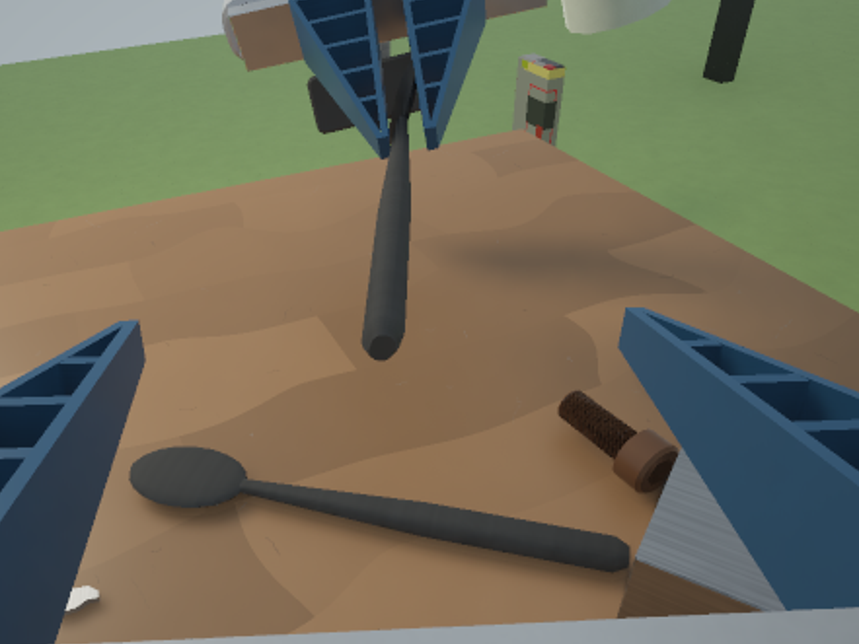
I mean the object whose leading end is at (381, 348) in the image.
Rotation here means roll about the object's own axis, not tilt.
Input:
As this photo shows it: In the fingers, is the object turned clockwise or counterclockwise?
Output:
clockwise
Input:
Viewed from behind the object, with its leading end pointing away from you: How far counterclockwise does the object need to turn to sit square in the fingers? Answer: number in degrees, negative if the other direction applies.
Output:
-27
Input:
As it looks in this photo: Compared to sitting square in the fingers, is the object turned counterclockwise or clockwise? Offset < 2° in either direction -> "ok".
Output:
clockwise
